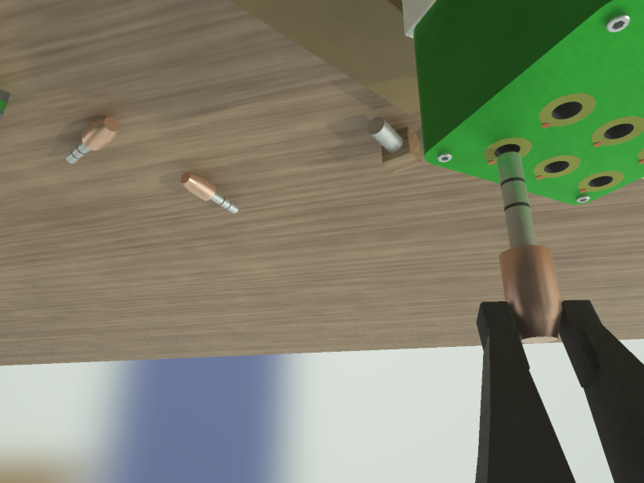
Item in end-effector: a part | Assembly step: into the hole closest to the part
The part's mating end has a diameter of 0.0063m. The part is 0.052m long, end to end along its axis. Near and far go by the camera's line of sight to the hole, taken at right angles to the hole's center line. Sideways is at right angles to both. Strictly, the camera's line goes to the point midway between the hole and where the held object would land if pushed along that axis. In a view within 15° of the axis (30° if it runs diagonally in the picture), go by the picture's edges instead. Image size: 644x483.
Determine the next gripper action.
It's lined up and straight, so slide it straight in.
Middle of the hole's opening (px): (507, 150)
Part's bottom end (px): (508, 155)
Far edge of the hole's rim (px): (508, 157)
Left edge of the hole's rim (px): (494, 153)
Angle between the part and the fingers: 26 deg
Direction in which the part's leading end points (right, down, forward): [0.01, -0.92, 0.39]
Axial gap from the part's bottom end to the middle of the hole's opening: 1.4 mm
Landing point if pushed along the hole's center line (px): (507, 151)
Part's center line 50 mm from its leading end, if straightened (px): (538, 331)
